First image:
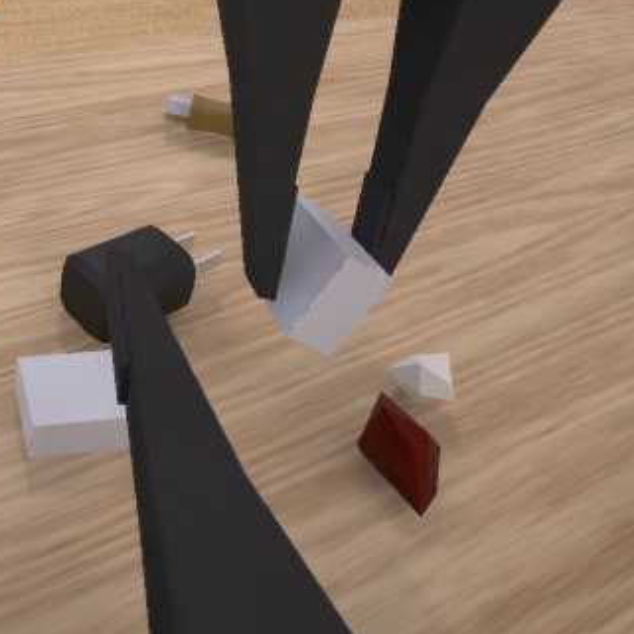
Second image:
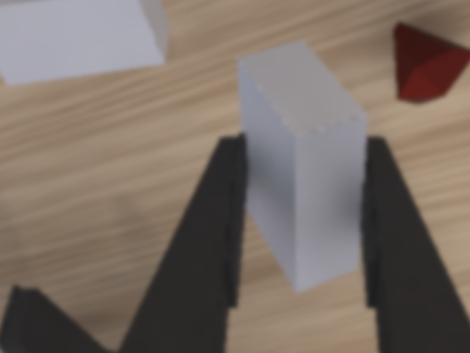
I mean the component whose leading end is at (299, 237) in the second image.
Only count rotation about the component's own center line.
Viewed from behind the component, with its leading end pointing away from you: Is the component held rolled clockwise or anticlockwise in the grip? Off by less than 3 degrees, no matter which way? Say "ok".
anticlockwise

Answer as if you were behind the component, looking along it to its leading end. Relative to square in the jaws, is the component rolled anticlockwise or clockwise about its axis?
anticlockwise

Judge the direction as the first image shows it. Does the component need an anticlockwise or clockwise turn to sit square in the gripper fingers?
anticlockwise

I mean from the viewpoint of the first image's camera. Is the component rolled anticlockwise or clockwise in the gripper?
clockwise
